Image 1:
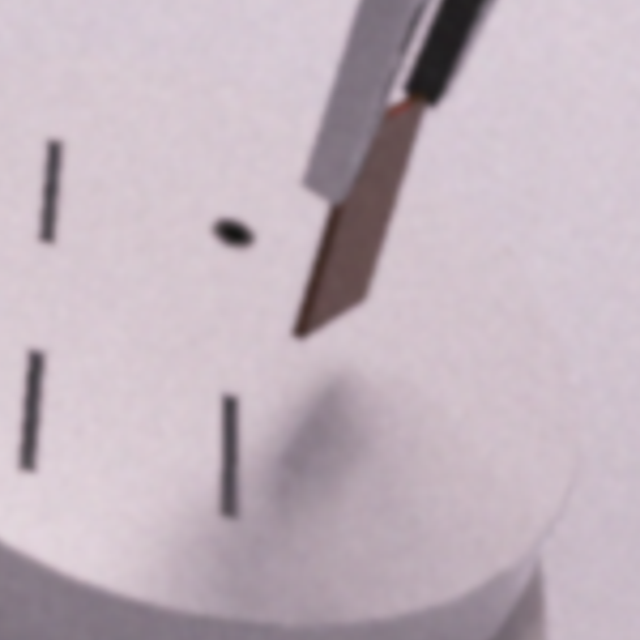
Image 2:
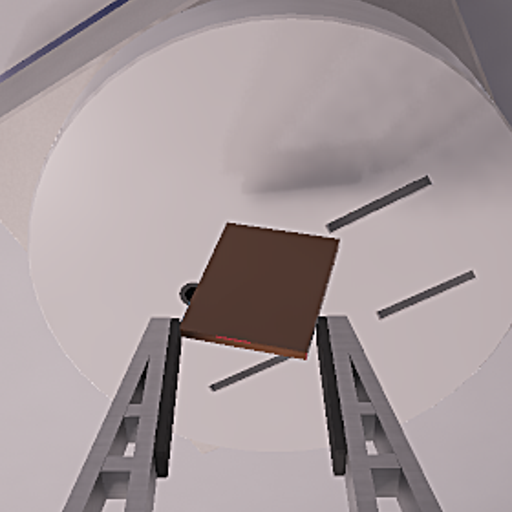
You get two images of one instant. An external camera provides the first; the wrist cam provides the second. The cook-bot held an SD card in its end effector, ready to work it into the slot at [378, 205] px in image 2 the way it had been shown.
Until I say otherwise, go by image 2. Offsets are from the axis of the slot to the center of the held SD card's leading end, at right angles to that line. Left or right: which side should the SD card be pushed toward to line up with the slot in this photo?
right
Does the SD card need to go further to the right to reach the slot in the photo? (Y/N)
Y
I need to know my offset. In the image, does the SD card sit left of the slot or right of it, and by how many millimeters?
Left of it, 21.0 mm
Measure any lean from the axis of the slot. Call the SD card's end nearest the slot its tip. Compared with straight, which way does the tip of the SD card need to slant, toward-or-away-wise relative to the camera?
Away from the camera
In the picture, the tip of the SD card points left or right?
right
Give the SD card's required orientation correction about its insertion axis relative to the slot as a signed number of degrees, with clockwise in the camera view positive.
-29°
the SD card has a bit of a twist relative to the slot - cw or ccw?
cw
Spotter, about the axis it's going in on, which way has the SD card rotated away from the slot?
Clockwise
